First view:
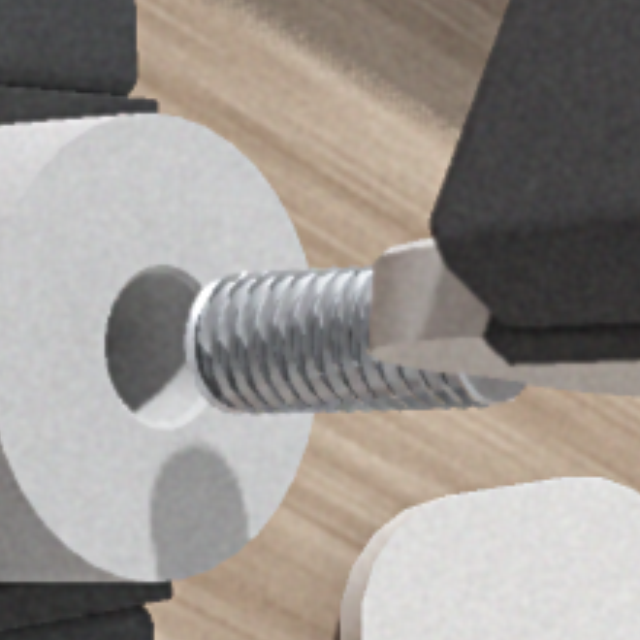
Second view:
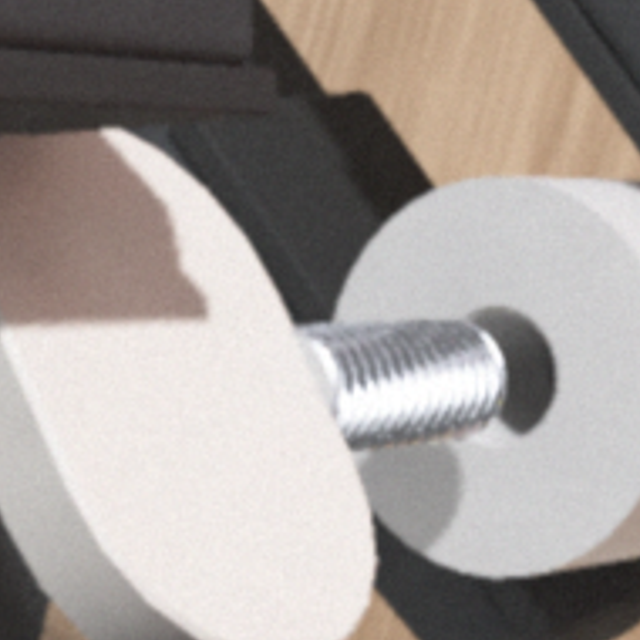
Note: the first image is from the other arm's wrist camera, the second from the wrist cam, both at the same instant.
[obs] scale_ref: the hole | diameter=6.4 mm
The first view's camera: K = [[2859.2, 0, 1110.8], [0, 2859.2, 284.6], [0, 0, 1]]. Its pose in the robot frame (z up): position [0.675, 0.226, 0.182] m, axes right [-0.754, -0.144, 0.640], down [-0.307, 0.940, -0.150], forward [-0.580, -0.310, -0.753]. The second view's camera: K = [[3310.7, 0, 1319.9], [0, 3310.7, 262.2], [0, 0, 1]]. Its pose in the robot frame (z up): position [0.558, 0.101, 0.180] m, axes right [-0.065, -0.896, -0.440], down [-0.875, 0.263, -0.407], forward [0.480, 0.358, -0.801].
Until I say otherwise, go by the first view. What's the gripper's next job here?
It's lined up and straight, so slide it straight in.
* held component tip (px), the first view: x=231, y=344
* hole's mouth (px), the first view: x=164, y=347
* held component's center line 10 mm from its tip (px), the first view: x=426, y=336
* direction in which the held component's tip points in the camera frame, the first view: [-0.91, 0.04, 0.41]
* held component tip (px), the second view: x=455, y=379
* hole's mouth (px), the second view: x=496, y=376
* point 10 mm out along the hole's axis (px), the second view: x=374, y=385
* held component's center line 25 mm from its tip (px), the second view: x=103, y=404
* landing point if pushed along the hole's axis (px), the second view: x=496, y=376
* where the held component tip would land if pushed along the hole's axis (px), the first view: x=164, y=347
